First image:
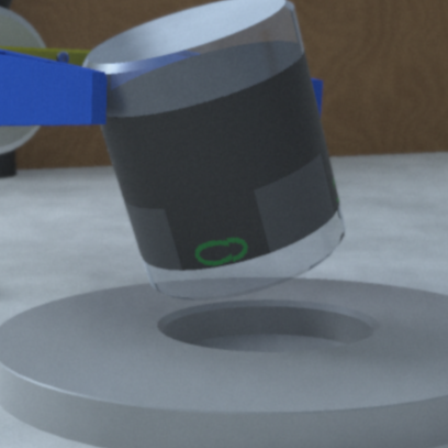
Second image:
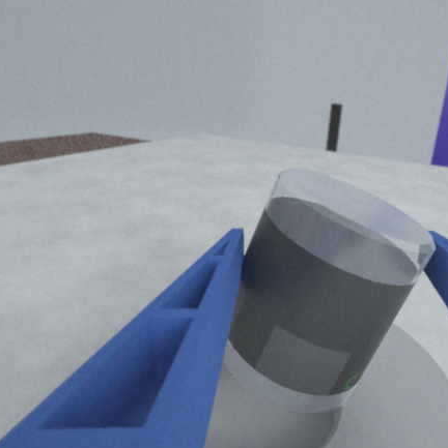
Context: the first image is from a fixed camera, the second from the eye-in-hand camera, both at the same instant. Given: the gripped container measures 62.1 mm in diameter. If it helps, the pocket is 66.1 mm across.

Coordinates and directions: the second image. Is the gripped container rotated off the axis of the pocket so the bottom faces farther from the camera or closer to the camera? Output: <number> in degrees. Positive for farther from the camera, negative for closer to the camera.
-0.7
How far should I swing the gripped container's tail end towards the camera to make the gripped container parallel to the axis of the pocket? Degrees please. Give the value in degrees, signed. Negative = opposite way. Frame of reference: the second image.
0.7
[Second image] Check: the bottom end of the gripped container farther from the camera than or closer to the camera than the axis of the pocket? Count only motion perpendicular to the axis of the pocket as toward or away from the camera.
Farther
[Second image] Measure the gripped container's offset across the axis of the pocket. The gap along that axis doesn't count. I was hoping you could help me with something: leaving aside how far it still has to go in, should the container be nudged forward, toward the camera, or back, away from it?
forward
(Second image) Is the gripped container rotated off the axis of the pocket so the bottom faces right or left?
Left
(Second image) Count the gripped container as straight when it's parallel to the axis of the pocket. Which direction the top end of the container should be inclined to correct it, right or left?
It should be inclined to the left.
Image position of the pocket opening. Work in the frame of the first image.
(267, 323)
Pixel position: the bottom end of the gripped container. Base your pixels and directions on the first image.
(247, 257)
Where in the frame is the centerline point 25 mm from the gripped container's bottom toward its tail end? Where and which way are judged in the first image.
(226, 181)
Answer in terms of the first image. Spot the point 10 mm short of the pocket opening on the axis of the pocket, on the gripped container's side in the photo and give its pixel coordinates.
(267, 292)
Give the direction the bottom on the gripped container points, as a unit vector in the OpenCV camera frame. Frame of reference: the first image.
[0.27, 0.86, 0.43]
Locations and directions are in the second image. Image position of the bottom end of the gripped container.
(284, 350)
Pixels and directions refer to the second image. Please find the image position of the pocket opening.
(261, 392)
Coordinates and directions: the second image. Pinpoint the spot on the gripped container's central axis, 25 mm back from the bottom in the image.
(308, 302)
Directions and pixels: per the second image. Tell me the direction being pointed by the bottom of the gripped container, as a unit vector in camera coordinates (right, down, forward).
[-0.40, 0.88, 0.26]
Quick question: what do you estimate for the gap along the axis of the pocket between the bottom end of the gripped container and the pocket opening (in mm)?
22.1
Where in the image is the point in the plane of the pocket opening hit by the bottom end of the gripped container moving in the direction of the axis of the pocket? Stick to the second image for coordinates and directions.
(280, 391)
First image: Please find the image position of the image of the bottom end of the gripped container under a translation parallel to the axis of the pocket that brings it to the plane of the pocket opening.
(247, 327)
